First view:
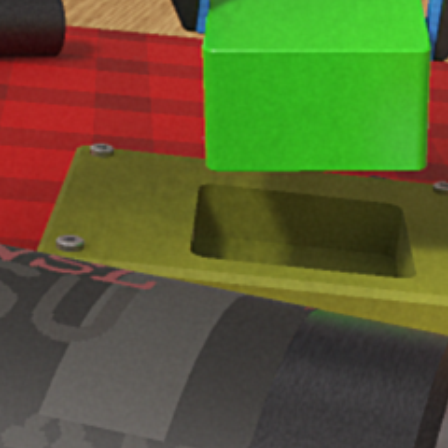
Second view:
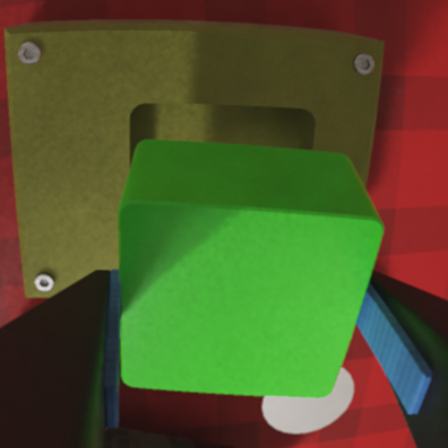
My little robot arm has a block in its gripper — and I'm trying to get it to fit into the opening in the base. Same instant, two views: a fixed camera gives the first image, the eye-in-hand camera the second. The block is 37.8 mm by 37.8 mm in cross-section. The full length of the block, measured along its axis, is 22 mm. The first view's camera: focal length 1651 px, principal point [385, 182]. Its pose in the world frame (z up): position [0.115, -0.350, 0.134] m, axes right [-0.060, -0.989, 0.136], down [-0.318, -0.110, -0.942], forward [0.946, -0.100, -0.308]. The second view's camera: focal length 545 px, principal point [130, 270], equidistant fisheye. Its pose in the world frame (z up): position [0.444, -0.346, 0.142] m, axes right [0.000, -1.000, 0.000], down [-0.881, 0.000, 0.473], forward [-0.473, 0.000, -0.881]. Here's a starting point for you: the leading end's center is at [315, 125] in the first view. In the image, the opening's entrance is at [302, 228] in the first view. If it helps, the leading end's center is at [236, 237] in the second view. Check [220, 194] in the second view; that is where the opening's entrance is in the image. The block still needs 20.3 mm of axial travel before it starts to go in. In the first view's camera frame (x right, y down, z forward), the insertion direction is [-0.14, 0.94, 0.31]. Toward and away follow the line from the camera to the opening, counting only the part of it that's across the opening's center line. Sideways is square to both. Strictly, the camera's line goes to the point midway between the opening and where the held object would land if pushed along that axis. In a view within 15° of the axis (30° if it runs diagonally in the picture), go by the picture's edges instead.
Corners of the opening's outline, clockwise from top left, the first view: [199, 182], [401, 204], [417, 280], [188, 256]
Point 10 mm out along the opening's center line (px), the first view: [309, 177]
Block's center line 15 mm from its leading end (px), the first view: [315, 48]
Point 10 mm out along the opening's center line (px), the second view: [228, 211]
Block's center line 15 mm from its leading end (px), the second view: [239, 286]
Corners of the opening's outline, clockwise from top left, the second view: [129, 103], [317, 109], [295, 273], [129, 273]
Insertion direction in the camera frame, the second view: [0.00, -0.47, 0.88]
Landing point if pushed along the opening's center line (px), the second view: [220, 198]
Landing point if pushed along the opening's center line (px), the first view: [302, 230]
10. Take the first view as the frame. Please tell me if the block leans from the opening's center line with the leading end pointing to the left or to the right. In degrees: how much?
Right, 7 degrees
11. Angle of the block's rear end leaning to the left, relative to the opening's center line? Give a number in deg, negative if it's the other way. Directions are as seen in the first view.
7
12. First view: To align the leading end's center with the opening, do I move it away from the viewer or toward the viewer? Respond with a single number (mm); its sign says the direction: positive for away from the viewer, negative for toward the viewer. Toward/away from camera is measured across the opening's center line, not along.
1.1
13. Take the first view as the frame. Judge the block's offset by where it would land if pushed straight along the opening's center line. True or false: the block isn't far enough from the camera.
True
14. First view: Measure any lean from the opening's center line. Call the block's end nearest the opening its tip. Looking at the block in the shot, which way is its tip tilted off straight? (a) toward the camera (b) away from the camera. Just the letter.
b
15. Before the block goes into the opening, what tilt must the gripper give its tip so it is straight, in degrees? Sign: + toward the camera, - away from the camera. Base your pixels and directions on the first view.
+9°
